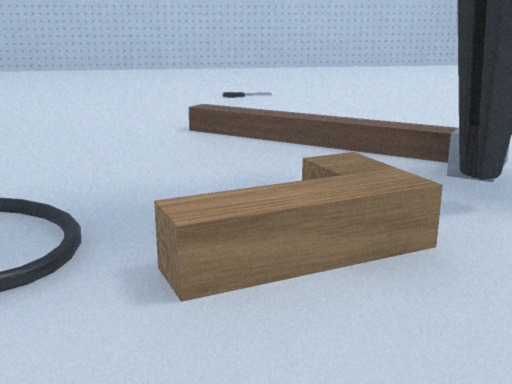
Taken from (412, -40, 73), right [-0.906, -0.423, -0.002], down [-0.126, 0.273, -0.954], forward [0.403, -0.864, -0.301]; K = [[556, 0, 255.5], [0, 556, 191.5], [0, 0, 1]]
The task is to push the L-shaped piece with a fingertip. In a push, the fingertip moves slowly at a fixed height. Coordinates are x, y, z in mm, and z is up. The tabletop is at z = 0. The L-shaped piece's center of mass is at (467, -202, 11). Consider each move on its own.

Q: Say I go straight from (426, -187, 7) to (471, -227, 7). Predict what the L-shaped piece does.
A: It slides, and turns counterclockwise by about 45° (seen from above).

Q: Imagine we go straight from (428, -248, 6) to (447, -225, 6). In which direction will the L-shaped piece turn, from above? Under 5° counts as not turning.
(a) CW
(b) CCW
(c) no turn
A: c

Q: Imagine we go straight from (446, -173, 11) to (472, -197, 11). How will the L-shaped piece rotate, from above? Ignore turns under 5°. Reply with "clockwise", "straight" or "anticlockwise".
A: clockwise

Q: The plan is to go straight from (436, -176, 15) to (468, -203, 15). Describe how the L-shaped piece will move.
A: It slides along with almost no turn.

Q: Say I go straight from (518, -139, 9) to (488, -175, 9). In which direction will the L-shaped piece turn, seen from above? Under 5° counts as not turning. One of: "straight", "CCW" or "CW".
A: straight

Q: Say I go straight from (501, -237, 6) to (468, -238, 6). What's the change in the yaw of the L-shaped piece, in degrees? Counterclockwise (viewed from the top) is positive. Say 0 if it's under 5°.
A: -20

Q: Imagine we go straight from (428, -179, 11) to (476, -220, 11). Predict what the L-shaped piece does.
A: It slides, and turns counterclockwise by about 30° (seen from above).

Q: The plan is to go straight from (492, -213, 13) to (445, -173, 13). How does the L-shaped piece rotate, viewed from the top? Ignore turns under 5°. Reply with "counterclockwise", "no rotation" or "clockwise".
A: counterclockwise

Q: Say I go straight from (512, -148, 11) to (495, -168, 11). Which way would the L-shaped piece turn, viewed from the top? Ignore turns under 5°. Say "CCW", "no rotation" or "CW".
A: no rotation

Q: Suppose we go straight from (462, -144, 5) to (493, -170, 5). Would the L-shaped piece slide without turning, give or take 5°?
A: No

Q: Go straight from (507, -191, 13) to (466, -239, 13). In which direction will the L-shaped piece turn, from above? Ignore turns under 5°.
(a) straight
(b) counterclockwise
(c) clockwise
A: c
